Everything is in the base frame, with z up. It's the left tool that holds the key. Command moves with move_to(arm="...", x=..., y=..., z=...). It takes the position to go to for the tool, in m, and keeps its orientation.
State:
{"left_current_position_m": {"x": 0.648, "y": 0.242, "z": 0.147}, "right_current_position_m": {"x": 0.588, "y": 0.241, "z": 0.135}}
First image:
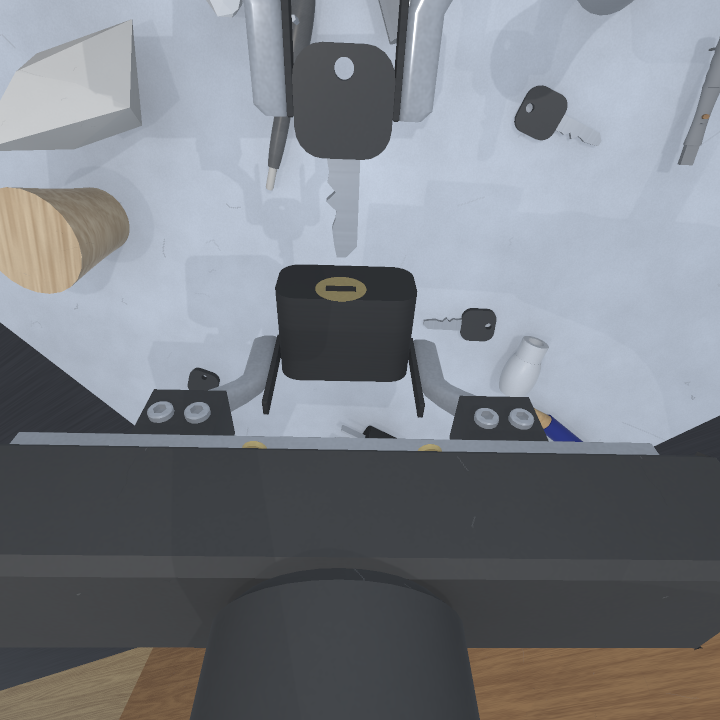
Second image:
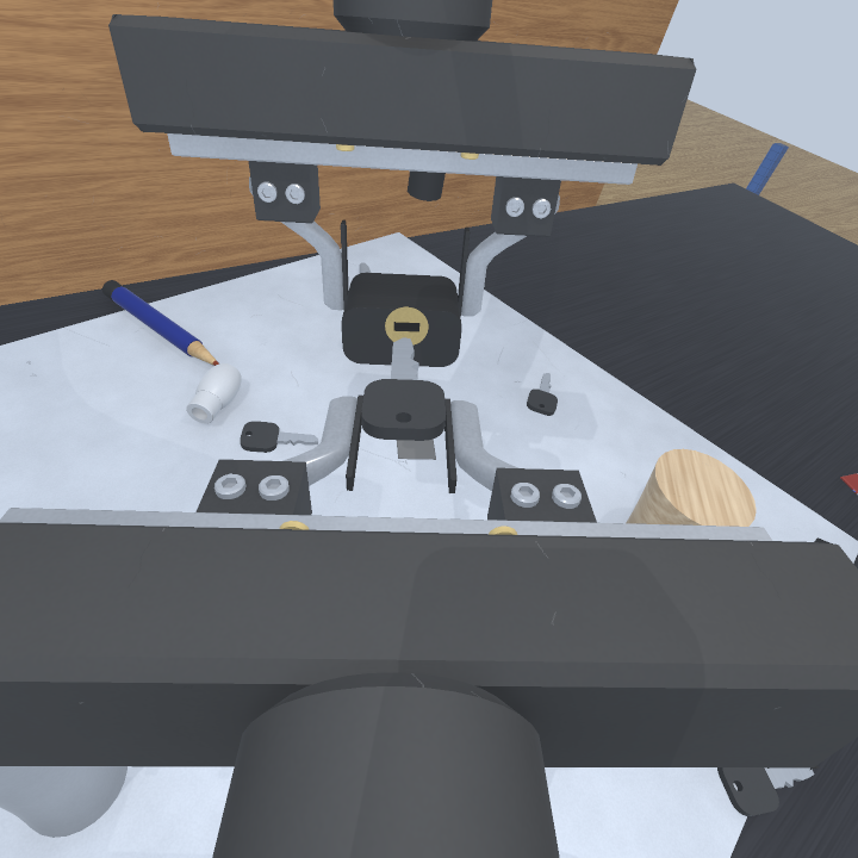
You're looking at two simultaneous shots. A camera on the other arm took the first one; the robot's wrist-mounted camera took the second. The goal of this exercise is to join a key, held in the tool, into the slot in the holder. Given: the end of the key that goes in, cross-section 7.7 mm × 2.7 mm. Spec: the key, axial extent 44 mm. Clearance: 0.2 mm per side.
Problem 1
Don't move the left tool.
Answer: move_to(arm="left", x=0.648, y=0.242, z=0.147)
